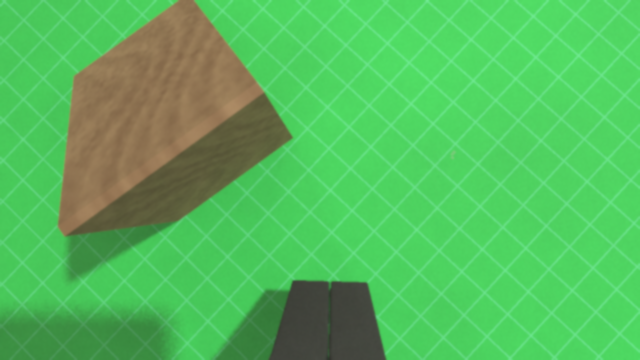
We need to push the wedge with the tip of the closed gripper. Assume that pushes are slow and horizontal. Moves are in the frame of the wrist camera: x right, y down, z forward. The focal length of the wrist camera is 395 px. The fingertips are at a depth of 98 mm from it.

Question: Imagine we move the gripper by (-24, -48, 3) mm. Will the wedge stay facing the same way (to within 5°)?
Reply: No

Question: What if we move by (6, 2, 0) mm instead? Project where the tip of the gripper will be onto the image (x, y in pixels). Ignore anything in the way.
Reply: (354, 320)
